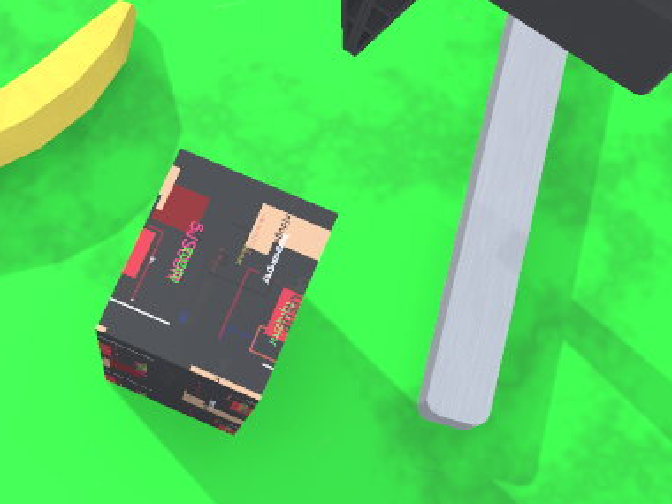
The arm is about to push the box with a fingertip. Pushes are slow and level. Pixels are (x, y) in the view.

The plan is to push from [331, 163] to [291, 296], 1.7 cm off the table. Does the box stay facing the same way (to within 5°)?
No

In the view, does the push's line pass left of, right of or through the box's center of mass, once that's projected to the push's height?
Right of it

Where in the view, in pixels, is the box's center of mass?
[209, 305]

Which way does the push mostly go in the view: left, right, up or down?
down
